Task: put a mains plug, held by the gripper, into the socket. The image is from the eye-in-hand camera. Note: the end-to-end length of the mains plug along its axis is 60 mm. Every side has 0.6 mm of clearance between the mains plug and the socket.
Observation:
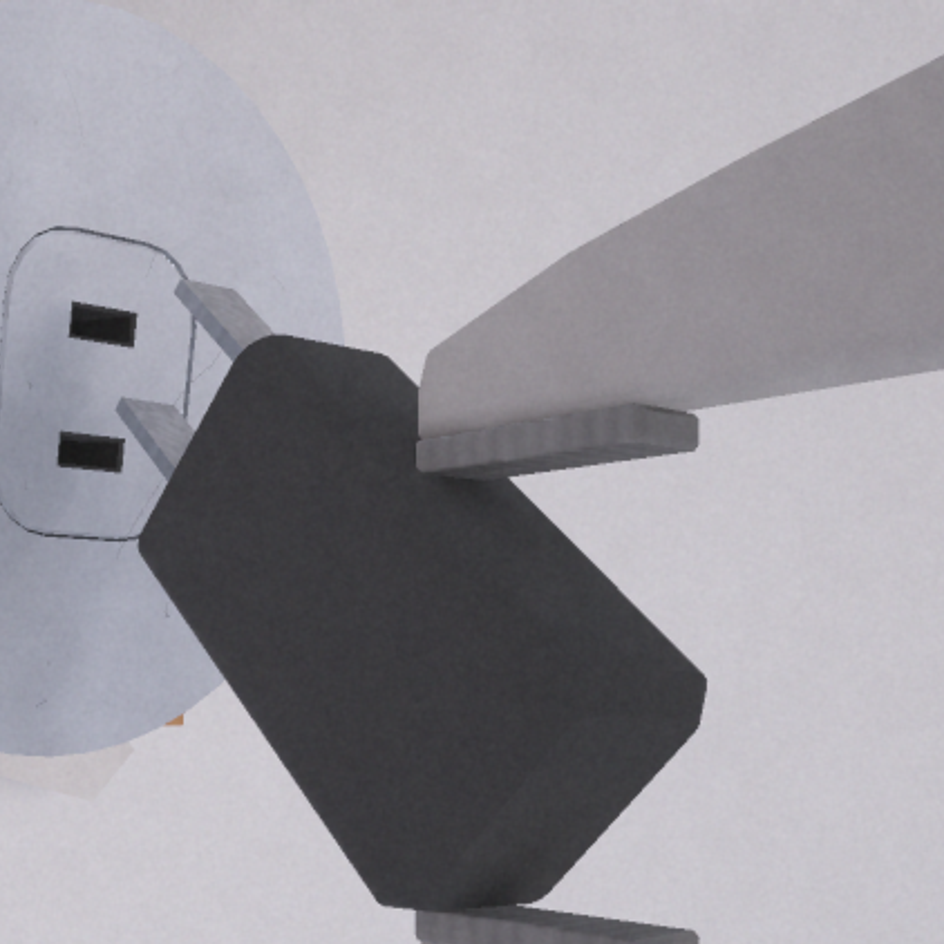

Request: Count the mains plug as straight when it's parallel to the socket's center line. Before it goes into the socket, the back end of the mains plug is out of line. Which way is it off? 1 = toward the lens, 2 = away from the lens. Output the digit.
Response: 1

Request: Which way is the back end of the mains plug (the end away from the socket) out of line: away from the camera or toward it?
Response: Toward it

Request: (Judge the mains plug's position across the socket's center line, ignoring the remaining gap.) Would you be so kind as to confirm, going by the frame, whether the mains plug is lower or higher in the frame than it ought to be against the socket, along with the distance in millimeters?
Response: Higher, 4 mm

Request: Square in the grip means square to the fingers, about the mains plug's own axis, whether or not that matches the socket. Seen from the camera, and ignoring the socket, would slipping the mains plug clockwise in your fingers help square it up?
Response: No

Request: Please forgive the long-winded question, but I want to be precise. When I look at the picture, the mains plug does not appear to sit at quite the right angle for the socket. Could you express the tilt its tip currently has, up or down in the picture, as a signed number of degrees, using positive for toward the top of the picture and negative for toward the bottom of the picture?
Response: +33°

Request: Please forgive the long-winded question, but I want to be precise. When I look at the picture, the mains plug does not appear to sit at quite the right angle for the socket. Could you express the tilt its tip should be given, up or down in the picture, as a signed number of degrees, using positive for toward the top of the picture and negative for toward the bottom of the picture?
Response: -33°

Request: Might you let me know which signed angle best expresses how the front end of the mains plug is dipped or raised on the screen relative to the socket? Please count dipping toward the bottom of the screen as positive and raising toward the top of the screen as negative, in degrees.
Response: -33°
